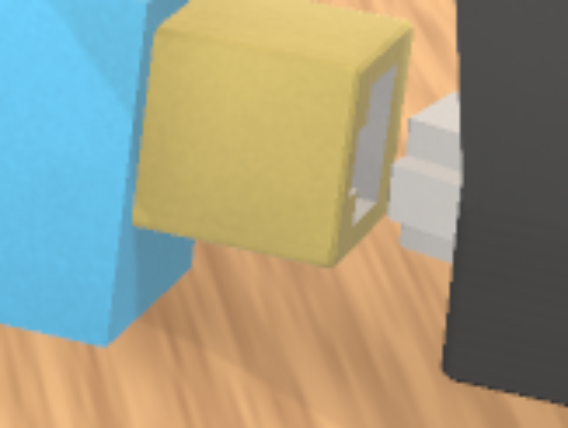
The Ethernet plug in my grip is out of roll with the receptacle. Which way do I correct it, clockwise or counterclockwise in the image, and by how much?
Clockwise, by 8°.

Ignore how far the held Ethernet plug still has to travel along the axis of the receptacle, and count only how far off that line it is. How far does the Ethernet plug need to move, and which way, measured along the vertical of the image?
1.1 mm toward the top

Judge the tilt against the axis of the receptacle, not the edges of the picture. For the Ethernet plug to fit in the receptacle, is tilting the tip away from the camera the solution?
No

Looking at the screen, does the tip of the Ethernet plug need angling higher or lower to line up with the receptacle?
Lower

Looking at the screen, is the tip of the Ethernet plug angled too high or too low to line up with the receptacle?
Too high
